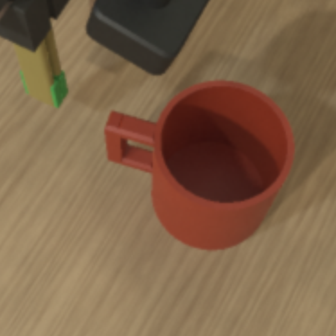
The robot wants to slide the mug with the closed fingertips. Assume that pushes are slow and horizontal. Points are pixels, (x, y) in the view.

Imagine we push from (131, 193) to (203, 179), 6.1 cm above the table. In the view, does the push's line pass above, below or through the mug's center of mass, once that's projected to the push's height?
Below it

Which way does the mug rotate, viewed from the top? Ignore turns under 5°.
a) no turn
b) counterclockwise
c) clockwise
b
